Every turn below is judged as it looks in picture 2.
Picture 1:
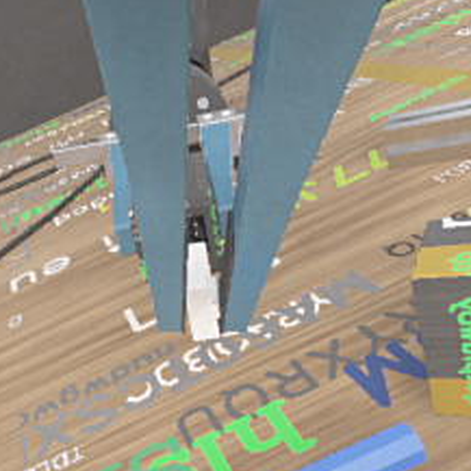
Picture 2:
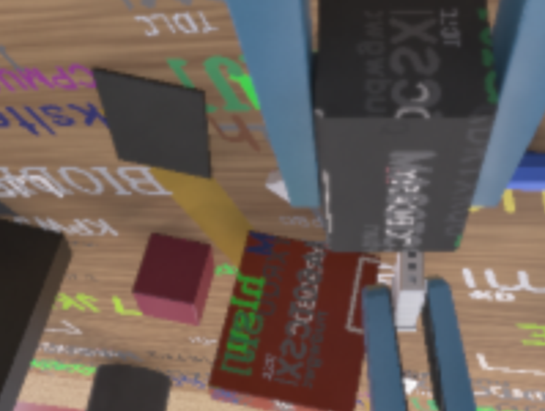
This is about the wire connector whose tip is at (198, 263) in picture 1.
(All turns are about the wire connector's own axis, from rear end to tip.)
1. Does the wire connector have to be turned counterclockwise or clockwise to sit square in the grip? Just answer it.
counterclockwise
